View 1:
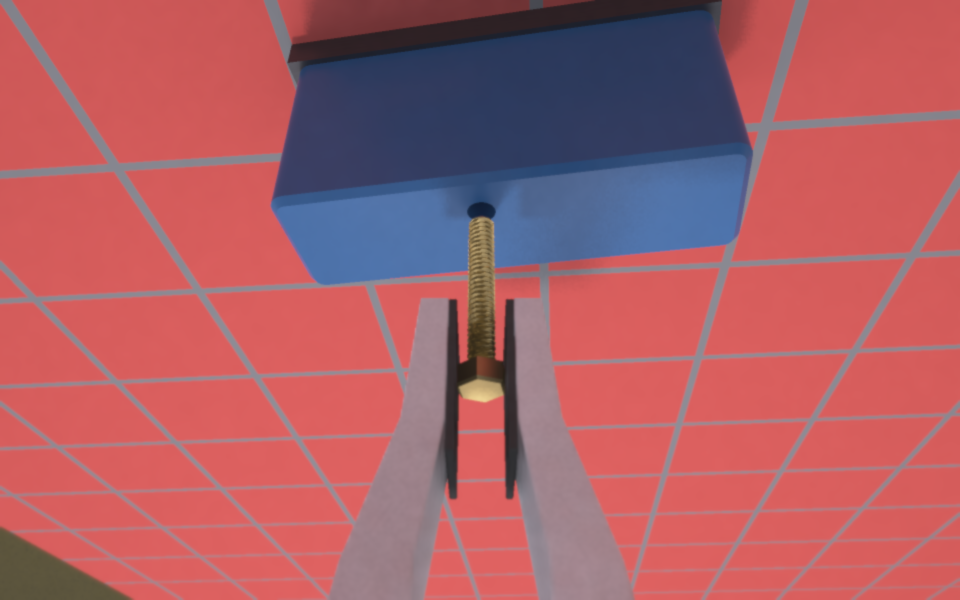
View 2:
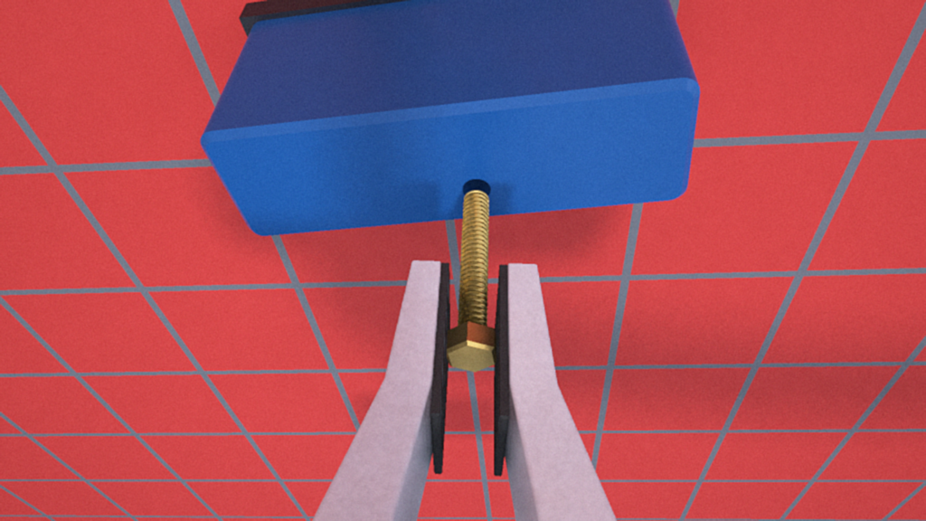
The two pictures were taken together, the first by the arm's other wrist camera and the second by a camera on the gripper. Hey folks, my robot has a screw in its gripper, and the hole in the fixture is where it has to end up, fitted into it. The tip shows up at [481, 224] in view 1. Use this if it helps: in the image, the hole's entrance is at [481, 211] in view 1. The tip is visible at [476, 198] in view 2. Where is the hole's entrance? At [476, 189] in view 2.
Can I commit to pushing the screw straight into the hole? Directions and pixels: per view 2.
Yes. It's lined up and straight, so guide it straight in.
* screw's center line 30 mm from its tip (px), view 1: [481, 358]
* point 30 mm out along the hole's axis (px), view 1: [481, 343]
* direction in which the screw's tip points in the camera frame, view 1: [0.00, -0.81, 0.59]
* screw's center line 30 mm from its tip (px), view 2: [472, 326]
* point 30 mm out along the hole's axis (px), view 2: [473, 313]
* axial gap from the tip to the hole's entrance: 2.9 mm
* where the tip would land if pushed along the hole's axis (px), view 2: [476, 188]
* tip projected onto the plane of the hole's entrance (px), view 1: [481, 213]
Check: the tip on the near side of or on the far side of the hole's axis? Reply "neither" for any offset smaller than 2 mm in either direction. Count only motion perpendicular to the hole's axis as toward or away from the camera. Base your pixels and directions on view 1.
neither
